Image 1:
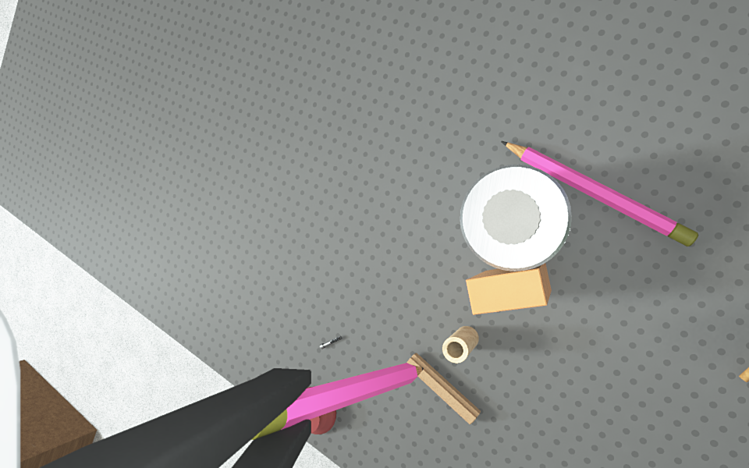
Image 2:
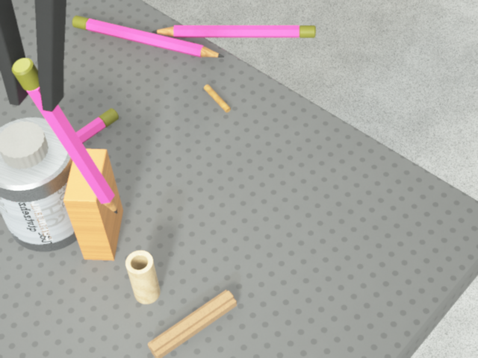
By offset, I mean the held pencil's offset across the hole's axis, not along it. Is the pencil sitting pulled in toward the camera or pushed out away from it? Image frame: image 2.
Pulled in toward the camera, 1.6 mm.
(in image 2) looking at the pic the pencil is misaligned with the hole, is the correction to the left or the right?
to the right
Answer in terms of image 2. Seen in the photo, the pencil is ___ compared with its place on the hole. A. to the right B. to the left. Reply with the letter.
B
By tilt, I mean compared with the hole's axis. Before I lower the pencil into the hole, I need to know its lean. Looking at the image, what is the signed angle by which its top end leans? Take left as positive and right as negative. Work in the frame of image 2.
10°
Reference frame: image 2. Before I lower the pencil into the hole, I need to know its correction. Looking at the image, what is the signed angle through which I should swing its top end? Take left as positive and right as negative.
-10°
